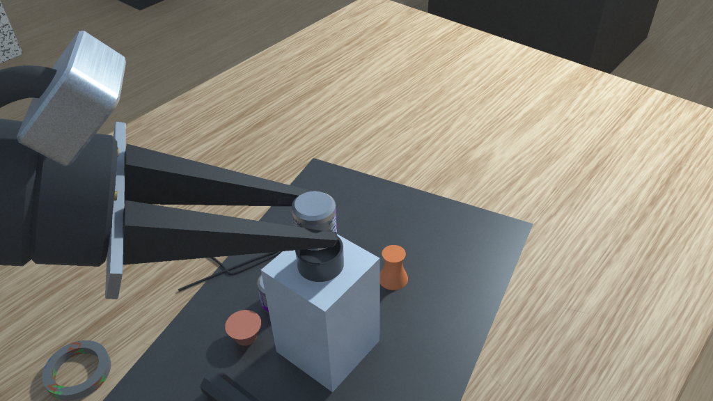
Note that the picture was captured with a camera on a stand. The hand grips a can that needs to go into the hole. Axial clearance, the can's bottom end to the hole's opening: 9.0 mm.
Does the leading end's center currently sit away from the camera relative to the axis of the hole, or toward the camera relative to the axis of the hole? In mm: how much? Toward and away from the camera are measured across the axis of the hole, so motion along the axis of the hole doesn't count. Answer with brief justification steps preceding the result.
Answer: Leading end at (316, 237), hole at (319, 247)
Gap along the axis ≈ 9.0 mm
Pushed straight in, it lands at (317, 247)
Its miss has a component of 0.3 px toward the camera
Scale that way ≈ 1.14 px/mm
Offset = 0.3 / 1.14 = 0.3 mm
Final answer: 0.3 mm toward
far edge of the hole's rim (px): (317, 231)
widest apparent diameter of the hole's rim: 43 px
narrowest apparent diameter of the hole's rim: 31 px
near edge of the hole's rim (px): (320, 262)
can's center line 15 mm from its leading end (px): (314, 220)
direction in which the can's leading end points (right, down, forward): [0.01, 0.76, 0.66]
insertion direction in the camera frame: [0.02, 0.74, 0.67]
